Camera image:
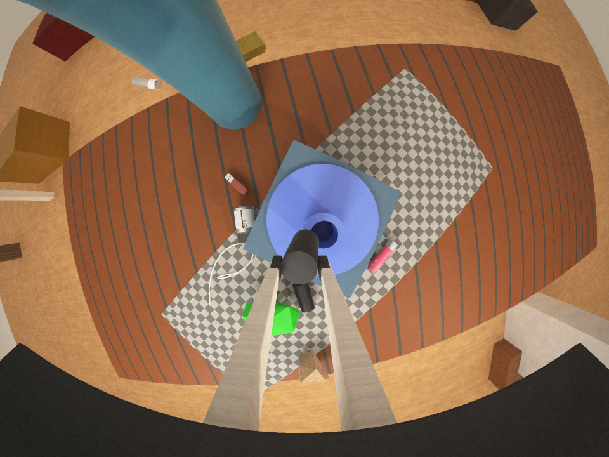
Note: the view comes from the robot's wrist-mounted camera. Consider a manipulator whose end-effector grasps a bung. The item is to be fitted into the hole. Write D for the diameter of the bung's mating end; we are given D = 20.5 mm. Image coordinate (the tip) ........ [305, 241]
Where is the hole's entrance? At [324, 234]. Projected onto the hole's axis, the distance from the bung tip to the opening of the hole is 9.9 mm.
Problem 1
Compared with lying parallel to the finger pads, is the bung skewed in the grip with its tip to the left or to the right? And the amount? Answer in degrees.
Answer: 7° right
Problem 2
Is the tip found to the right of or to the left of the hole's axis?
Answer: left
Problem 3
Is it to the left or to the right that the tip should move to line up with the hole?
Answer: right
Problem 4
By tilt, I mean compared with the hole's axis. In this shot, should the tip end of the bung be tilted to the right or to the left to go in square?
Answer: It should be tilted to the left.
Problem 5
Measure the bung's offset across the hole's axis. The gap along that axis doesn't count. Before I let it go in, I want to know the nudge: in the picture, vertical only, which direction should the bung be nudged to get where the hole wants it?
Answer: Up
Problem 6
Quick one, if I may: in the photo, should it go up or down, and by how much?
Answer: Up, 4 mm
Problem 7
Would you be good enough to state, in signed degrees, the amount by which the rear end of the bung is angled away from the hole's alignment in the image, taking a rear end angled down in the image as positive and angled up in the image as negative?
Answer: +15°
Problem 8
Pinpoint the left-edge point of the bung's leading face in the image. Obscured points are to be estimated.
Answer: [292, 241]
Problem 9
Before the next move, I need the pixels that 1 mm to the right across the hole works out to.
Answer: 1.3
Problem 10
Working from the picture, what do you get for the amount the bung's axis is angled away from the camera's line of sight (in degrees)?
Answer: 23
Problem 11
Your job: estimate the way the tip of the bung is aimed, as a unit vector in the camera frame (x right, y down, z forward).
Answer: [0.12, -0.32, 0.94]
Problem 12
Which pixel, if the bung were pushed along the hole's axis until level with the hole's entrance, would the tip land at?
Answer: [306, 240]
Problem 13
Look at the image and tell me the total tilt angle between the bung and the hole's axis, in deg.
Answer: 16
